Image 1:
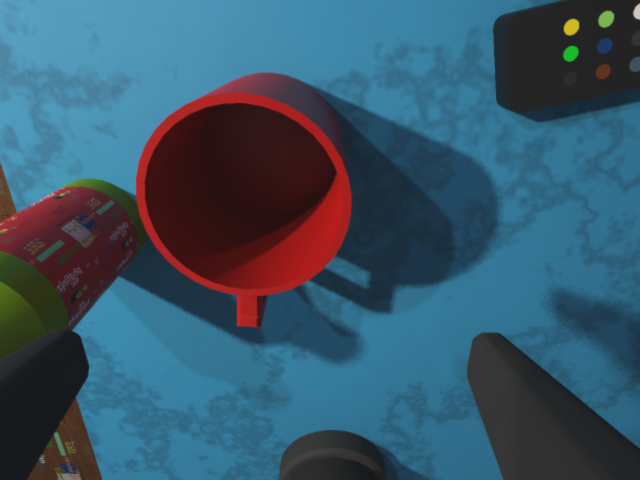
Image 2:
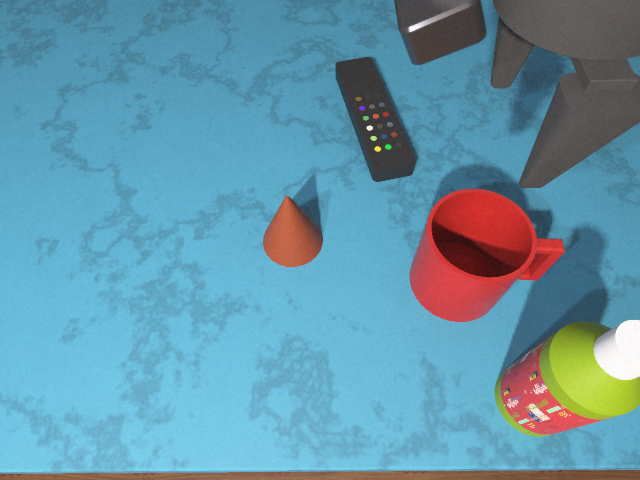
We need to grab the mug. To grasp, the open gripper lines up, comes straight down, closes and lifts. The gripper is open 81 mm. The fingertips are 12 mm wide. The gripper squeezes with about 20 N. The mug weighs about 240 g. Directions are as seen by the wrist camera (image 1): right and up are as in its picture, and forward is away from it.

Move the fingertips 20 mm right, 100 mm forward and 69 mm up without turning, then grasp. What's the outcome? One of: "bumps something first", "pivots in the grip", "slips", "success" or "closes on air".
success

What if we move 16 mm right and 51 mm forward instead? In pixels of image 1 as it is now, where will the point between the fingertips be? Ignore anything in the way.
(339, 312)

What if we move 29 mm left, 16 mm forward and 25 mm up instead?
(164, 235)

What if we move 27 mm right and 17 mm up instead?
(402, 270)

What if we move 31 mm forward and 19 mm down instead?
(287, 390)

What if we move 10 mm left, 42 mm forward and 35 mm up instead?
(258, 202)

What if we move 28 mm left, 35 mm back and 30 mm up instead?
(32, 193)

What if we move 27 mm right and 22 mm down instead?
(406, 456)

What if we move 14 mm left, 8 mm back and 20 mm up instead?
(197, 262)
